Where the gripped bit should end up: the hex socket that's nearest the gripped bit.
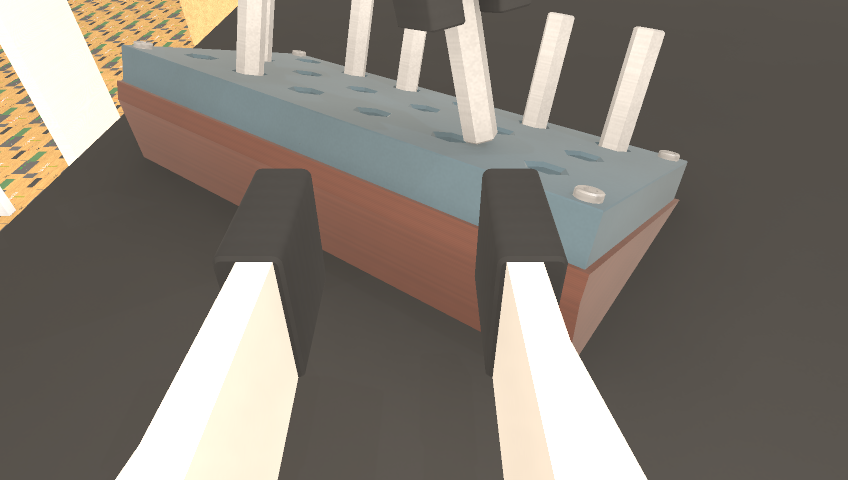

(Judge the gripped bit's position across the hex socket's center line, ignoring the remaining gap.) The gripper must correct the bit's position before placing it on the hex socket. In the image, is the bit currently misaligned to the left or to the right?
To the right
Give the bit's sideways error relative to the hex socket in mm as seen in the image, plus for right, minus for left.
+8.4 mm
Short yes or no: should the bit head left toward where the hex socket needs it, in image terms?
Yes
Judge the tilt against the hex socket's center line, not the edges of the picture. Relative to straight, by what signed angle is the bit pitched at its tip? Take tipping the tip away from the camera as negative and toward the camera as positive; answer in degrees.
-9°
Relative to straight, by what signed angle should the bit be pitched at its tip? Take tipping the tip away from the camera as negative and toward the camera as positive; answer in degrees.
+9°
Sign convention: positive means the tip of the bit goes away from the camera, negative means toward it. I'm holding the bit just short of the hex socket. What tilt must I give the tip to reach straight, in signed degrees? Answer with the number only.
-9
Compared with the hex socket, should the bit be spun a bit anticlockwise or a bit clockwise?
anticlockwise
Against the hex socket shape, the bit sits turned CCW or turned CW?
CW
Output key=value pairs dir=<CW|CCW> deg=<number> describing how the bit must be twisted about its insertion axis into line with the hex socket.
dir=CCW deg=14
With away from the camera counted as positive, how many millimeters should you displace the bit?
2.5 mm
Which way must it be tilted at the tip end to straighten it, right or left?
left
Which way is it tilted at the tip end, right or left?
right
